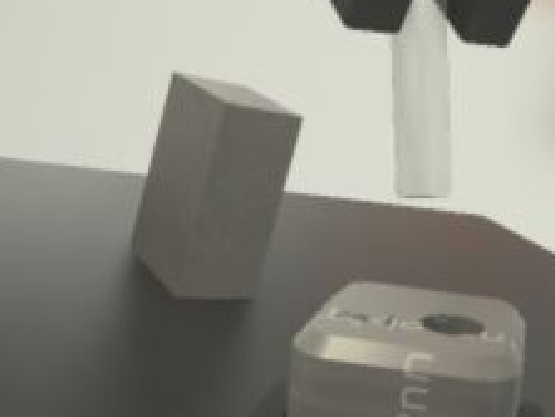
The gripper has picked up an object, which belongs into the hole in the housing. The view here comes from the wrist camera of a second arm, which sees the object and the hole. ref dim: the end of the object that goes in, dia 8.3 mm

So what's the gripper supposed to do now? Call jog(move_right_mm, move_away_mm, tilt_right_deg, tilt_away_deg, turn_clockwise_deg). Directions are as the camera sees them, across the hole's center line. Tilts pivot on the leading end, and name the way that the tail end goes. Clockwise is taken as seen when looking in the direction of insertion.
jog(6.0, -9.6, 8, -6, 0)
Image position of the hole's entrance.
(452, 324)
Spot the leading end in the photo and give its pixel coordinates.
(424, 197)
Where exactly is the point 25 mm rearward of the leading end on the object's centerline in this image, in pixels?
(418, 27)
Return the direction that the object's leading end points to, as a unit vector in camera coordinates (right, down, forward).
[0.03, 1.00, 0.02]
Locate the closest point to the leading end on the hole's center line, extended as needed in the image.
(465, 212)
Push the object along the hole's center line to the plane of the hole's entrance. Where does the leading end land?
(413, 301)
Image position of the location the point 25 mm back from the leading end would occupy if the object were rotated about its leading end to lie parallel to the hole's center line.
(442, 26)
